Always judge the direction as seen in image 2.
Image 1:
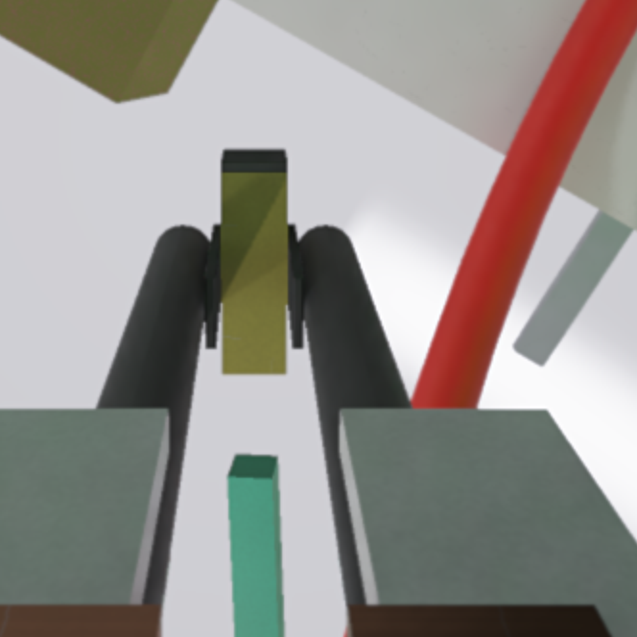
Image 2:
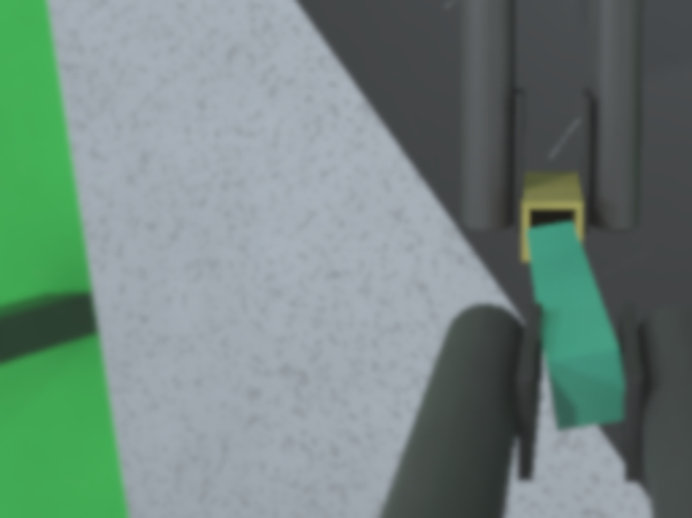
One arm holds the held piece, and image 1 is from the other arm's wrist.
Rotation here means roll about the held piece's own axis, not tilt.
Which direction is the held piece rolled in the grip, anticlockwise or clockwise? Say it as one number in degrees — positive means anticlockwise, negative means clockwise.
9
